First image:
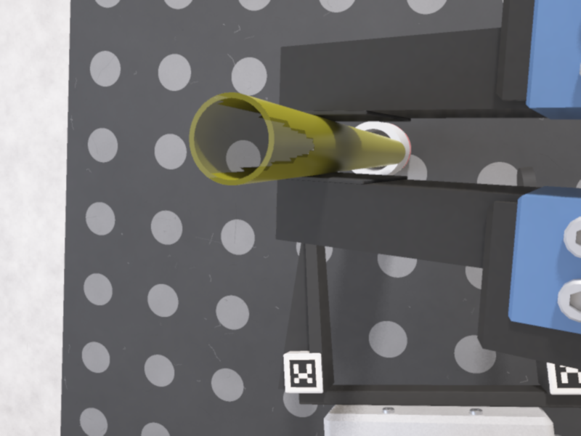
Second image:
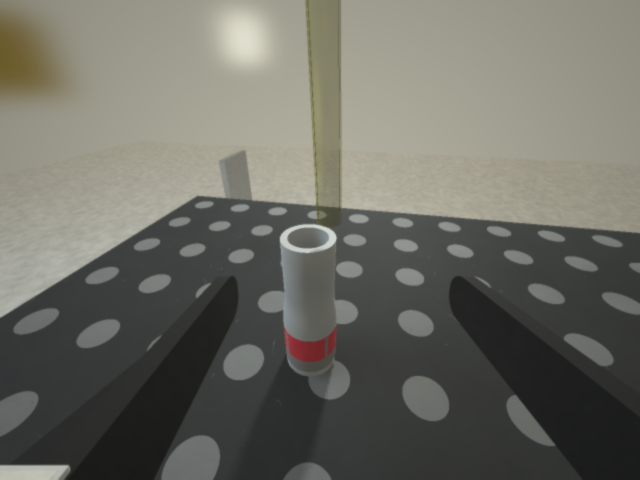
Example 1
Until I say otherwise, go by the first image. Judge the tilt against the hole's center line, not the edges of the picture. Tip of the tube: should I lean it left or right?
Left.
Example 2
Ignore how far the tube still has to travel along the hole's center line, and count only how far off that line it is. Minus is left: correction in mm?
-9.3 mm
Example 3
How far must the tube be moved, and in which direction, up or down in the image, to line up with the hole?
0.8 mm up
